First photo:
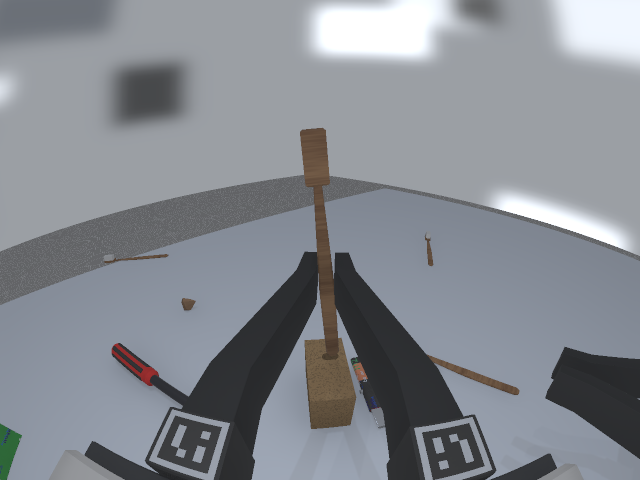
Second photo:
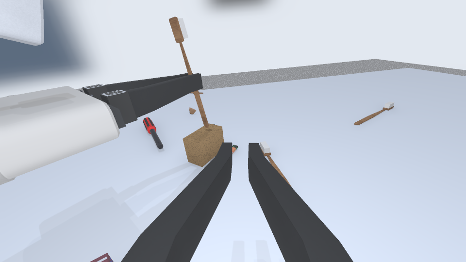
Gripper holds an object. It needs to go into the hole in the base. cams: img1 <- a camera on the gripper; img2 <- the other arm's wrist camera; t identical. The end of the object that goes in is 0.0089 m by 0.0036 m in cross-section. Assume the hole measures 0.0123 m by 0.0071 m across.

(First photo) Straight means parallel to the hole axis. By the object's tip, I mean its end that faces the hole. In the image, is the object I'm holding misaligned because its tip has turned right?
Yes
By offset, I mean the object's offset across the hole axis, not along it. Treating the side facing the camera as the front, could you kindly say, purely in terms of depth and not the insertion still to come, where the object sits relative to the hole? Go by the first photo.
In front of it
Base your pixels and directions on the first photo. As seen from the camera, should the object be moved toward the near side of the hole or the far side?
far
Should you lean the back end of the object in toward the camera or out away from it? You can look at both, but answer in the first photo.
away
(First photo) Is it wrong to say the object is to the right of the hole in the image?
No
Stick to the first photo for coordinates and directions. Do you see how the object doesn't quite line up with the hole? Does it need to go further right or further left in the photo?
It needs to go further left.
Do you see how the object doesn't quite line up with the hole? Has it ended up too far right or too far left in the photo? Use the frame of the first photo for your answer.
It's ended up too far right.
